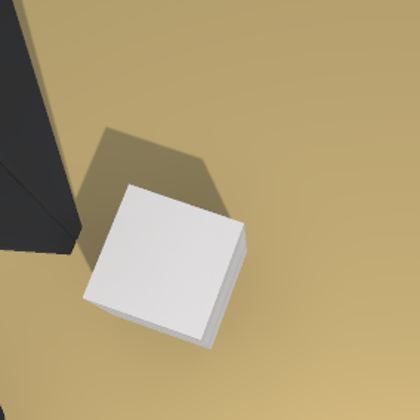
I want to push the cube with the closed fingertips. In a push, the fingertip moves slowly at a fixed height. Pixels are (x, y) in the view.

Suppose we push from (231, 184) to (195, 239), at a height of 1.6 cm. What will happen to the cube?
It slides along with almost no turn.
